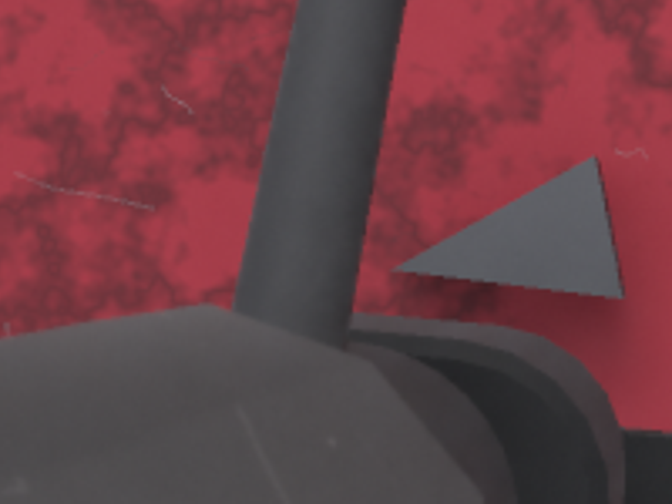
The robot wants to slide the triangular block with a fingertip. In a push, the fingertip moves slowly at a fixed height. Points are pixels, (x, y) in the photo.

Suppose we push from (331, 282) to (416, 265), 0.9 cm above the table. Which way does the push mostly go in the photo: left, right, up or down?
right

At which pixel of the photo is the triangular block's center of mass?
(540, 241)

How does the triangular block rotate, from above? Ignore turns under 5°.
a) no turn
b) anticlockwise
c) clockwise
a
